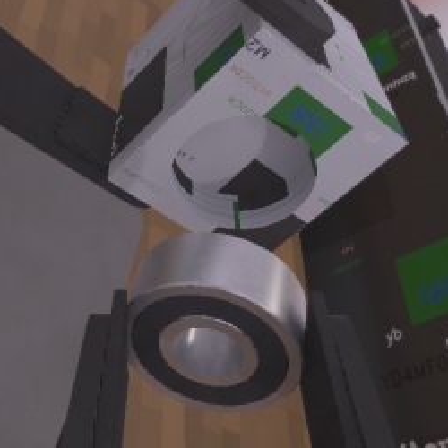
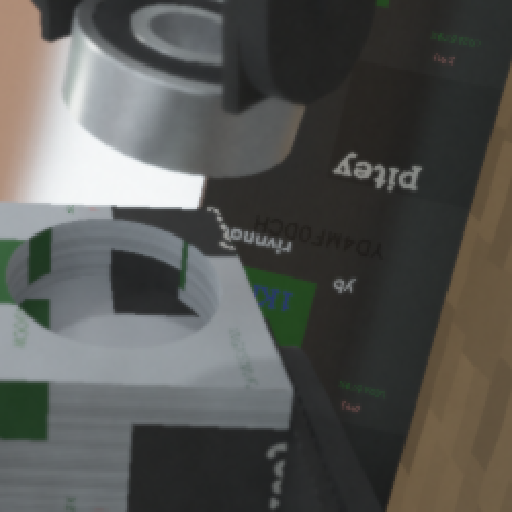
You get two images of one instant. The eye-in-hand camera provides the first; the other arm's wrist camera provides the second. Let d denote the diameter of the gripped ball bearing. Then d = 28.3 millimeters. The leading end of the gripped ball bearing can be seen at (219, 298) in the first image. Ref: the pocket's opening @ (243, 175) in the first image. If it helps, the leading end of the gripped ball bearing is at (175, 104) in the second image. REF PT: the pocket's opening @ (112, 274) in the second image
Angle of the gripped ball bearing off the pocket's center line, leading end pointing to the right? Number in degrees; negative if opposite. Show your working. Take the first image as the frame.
Leading end at (219, 298)
10 mm back along its center line: (207, 352)
If it were straight, that would be at (221, 354)
The difference has a component of 13.7 px to the left
At about 6.67 px/mm, that's 13.7 / 6.67 = 2.1 mm
Its tail end leans asin(2.1 / 10) = 12° that way, so its leading end points to the right
Final answer: 12
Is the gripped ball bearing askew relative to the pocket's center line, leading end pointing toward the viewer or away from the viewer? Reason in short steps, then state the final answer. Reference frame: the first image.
Leading end at (219, 298)
10 mm back along its center line: (207, 352)
If it were straight, that would be at (221, 354)
The difference has a component of 1.7 px toward the viewer
At about 4.31 px/mm, that's 1.7 / 4.31 = 0.4 mm
Its tail end leans asin(0.4 / 10) = 2° that way, so its leading end points away from the viewer
Final answer: Away
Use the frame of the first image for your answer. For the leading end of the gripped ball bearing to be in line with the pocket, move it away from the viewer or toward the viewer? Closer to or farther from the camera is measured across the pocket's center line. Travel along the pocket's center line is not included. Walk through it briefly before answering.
The first image: leading end at (219, 298), pocket at (243, 175)
The second image: leading end at (175, 104), pocket at (112, 274)
Let g be the gap along the axis, d the offset away from the first image's camera, and s the offset to the right in the first image
s ≈ -6.2 mm
In the first image it looks 19.0 mm out along the axis: 0.66 g + 0.75 d + 0.03 s = 19.0
In the second image it looks 6.6 mm across the axis (right is positive): 0.62 d - 0.78 s = 6.6
Solving: g = 25.8 mm, d = 2.8 mm
Final answer: Toward
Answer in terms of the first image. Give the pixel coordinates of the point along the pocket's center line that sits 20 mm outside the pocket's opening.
(252, 255)
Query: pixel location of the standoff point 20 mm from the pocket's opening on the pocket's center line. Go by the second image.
(120, 138)
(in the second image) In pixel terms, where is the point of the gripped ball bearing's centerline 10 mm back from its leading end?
(194, 32)
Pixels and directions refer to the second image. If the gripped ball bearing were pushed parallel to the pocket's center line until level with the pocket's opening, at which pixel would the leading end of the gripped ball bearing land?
(162, 287)
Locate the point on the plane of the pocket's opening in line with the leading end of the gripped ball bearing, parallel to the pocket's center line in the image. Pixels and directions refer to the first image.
(213, 188)
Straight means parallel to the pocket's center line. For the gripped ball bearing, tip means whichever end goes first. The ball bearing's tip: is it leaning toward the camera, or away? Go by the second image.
away
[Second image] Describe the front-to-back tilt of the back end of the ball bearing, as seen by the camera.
Leaning toward the camera
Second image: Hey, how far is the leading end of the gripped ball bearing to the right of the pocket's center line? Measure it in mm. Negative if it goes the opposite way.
6.6
